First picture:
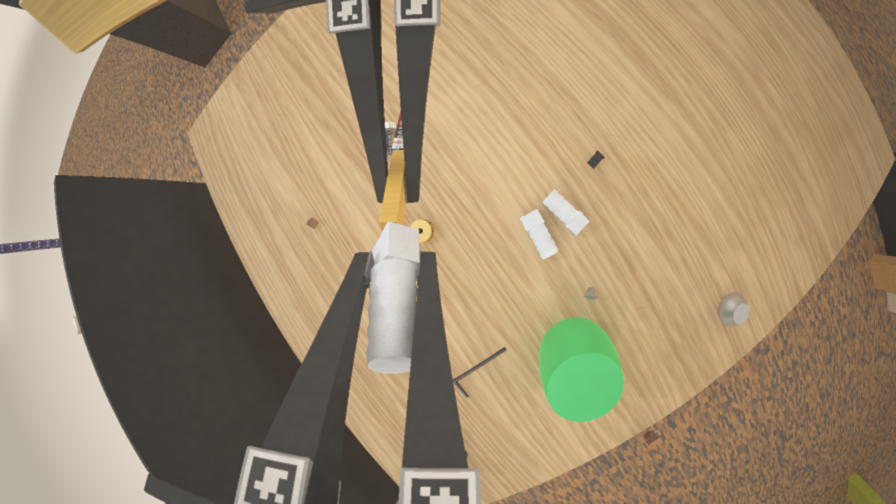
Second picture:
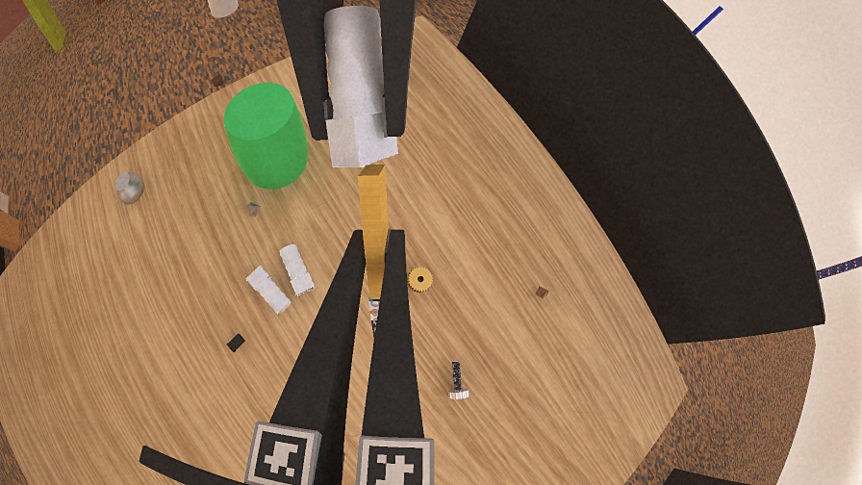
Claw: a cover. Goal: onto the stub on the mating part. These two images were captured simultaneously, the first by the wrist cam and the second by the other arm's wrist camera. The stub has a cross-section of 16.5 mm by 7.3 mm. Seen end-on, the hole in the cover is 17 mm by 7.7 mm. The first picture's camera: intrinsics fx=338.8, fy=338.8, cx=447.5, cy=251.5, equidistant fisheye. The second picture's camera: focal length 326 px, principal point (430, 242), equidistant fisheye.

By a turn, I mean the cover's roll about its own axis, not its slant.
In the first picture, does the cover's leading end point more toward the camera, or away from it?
Away

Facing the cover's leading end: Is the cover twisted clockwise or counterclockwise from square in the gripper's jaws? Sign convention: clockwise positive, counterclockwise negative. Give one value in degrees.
-28

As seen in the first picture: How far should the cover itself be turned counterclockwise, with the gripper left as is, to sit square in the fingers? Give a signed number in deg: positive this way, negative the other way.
28

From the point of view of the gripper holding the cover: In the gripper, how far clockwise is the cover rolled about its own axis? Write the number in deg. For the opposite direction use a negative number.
28

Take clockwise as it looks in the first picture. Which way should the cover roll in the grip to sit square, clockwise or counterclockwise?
Counterclockwise
